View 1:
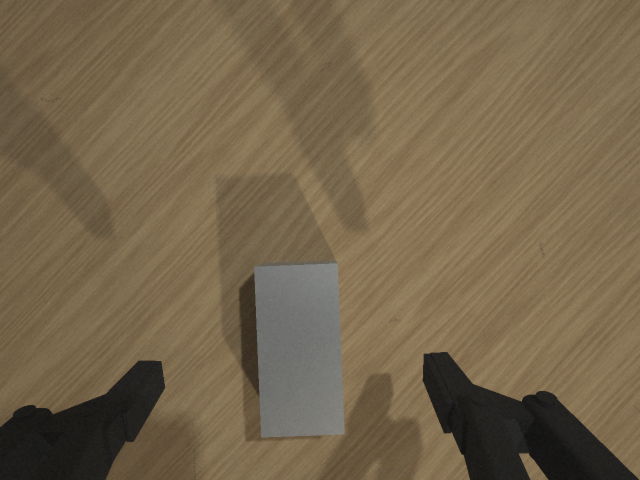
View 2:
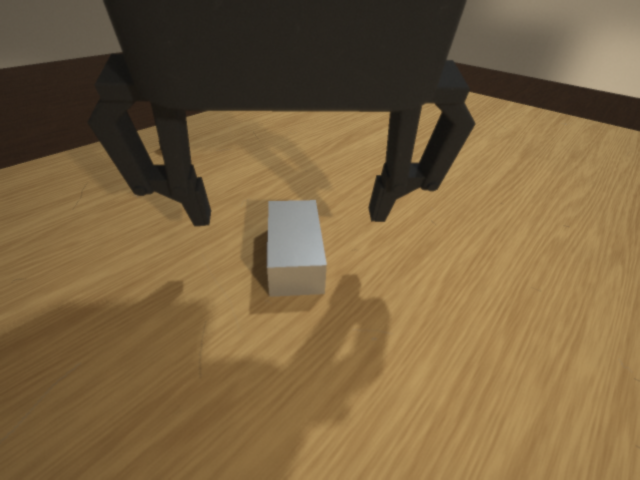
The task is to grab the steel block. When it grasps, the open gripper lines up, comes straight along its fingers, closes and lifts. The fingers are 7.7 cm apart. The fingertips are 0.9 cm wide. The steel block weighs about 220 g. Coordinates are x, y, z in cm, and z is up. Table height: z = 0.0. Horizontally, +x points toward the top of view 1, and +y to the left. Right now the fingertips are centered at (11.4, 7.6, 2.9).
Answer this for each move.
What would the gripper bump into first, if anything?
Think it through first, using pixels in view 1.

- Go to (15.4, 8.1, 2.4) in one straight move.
Path of the gripper's tip: (293, 370) to (278, 235)
Height above the table: 2.9 cm to 2.4 cm
Nothing is in the way.
Answer: Nothing
